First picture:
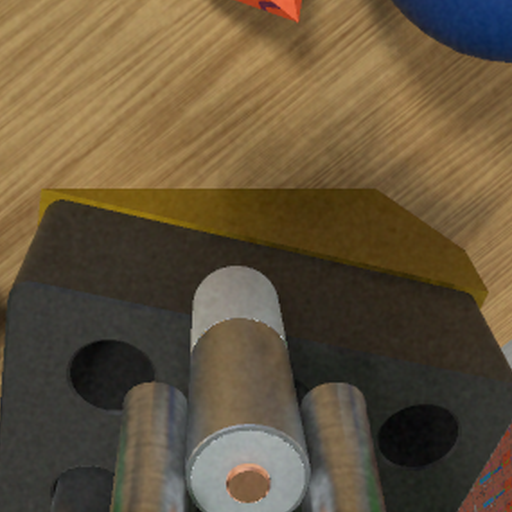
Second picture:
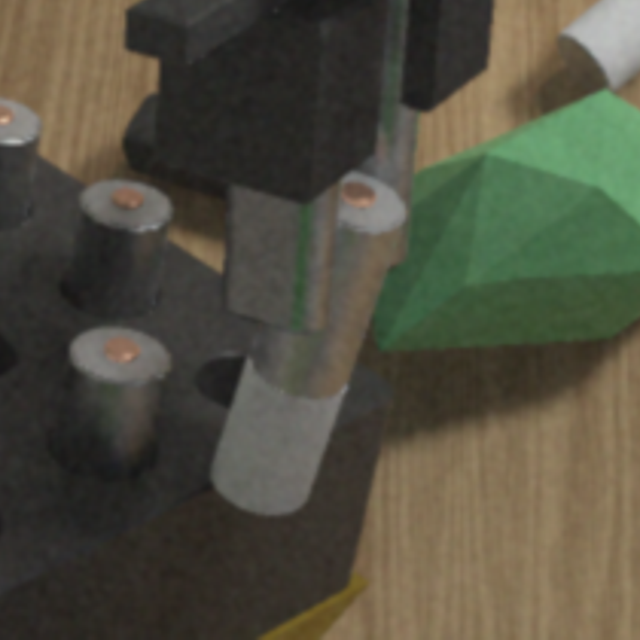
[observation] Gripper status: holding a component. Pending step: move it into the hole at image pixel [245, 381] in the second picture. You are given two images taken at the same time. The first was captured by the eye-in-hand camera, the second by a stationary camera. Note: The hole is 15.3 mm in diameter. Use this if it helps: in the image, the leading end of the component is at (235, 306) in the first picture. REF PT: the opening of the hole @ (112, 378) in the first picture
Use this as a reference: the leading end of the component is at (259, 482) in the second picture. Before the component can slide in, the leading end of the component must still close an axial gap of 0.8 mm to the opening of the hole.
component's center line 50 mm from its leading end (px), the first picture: (247, 480)
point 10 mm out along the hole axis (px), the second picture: (257, 325)
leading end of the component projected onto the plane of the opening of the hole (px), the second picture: (258, 487)

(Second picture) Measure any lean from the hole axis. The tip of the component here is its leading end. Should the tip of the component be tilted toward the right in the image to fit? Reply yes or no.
yes
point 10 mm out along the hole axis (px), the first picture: (106, 411)

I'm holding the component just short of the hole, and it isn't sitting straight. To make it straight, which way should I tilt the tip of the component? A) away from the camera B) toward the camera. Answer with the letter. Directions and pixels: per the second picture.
B

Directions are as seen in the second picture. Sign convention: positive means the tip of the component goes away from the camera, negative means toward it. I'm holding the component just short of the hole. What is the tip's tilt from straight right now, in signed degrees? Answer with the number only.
3
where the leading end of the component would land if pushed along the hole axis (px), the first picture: (235, 304)
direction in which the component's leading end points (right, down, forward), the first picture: [-0.01, -0.55, 0.83]
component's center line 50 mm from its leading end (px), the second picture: (356, 198)

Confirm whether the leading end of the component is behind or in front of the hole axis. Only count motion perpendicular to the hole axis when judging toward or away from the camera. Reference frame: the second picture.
in front

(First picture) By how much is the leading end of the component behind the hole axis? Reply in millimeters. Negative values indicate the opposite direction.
-17

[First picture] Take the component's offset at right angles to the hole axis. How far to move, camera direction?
17 mm away from the camera.

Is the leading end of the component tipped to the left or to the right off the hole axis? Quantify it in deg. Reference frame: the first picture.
0°

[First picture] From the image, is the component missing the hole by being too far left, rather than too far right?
No

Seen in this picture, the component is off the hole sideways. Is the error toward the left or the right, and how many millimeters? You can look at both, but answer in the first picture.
Toward the right, 20 mm

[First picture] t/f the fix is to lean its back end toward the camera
false

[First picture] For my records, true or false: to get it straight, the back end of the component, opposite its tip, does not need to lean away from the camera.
False
